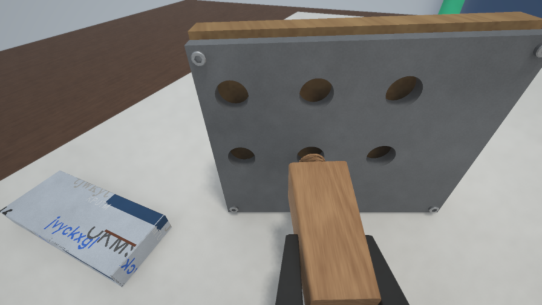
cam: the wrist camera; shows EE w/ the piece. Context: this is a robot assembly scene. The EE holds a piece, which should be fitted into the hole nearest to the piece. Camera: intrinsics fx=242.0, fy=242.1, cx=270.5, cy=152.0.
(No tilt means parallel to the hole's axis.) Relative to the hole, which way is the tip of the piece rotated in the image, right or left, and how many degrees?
Left, 2.2 degrees
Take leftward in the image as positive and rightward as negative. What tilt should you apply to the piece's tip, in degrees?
-2.2°
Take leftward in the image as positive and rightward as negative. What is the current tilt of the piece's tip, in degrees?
2.2°
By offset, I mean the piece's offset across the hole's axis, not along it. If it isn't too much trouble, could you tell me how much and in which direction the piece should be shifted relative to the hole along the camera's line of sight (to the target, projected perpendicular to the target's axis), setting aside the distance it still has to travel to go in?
4.4 mm away from the camera
